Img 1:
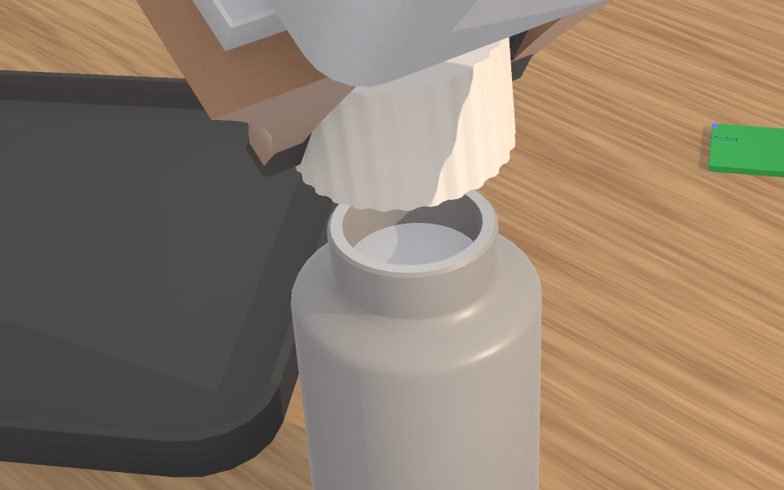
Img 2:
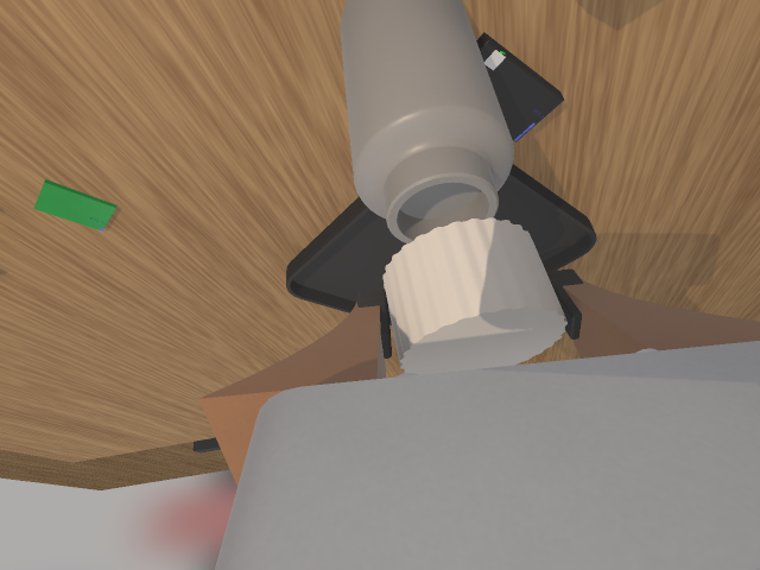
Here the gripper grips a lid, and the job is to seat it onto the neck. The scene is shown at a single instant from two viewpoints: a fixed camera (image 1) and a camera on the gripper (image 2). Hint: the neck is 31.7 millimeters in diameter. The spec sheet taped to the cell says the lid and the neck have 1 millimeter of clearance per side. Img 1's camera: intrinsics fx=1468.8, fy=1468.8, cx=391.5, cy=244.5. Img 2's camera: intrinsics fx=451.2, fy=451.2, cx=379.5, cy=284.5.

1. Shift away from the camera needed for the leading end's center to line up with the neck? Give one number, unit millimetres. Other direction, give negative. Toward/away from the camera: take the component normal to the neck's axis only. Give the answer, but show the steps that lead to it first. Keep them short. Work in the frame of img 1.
Img 1: leading end at (404, 143), neck at (412, 222)
Img 2: leading end at (457, 267), neck at (442, 215)
Let g be the gap along the axis, d the offset away from img 1's camera, and s the offset to the right in img 1
s ≈ -0.7 mm
In img 1 it looks 14.0 mm out along the axis: 0.81 g + 0.59 d = 14.0
In img 2 it looks 0.8 mm across the axis (right is positive): -0.69 d - 0.73 s = 0.8
Solving: g = 17.6 mm, d = -0.4 mm
Answer: 0.4
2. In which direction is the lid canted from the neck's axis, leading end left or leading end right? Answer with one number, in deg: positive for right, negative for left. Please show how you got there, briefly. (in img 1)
Leading end at (404, 143)
10 mm back along its center line: (398, 95)
If it were straight, that would be at (401, 94)
The difference has a component of 3.6 px left
At about 5.78 px/mm, that's 3.6 / 5.78 = 0.6 mm
Its tail end leans asin(0.6 / 10) = 3° that way, so its leading end points right
Answer: 3
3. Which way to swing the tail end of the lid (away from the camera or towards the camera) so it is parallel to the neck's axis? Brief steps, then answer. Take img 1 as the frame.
If it were straight, the lid would be seen about 57° from end-on
It's seen about 55° from end-on
Its tail end leans 57 - 55 = 2° towards the camera, so its leading end points away from the camera
Answer: away
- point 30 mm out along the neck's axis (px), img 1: (405, 81)
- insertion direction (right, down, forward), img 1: [0.05, 0.80, 0.60]
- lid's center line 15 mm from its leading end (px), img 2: (472, 318)
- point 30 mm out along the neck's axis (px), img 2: (463, 309)
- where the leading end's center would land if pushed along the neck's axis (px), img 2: (445, 215)
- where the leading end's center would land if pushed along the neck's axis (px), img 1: (408, 223)
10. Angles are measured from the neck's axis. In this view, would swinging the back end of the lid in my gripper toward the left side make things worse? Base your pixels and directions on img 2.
No
